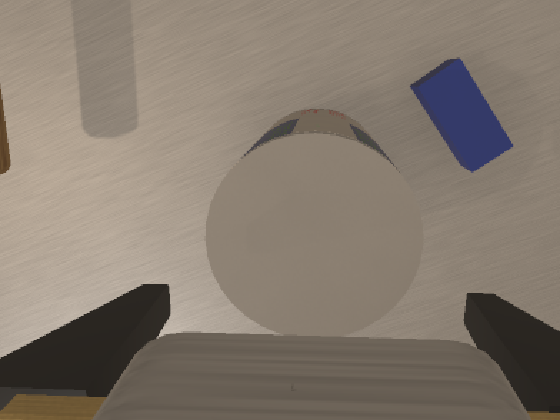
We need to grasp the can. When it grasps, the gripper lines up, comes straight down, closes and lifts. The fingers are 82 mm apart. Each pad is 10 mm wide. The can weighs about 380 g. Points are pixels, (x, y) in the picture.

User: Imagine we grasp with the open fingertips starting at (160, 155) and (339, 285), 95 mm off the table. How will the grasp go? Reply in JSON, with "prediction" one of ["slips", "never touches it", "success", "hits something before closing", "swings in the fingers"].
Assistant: {"prediction": "hits something before closing"}
